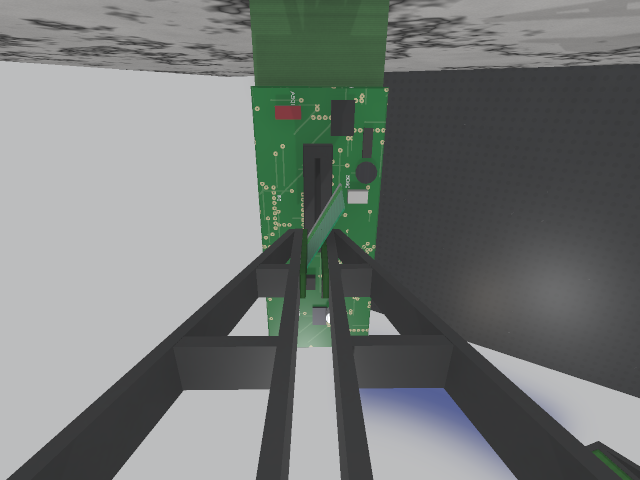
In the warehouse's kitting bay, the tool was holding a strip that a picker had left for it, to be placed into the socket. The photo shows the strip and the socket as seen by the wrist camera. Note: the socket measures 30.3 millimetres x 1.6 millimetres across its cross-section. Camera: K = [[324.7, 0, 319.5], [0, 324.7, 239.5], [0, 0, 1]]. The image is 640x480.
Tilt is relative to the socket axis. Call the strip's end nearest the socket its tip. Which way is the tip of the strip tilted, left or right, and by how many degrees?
Right, 3 degrees
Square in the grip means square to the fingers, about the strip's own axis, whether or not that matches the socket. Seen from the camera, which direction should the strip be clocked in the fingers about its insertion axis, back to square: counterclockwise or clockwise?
counterclockwise
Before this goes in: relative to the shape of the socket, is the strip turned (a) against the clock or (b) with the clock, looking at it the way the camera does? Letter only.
b
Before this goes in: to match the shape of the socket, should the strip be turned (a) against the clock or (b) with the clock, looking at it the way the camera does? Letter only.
a
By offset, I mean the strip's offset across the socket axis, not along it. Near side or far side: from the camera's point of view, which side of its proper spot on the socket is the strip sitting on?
Far side
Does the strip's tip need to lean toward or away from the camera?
It needs to lean toward the camera.
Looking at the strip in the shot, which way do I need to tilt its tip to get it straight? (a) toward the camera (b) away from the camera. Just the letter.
a
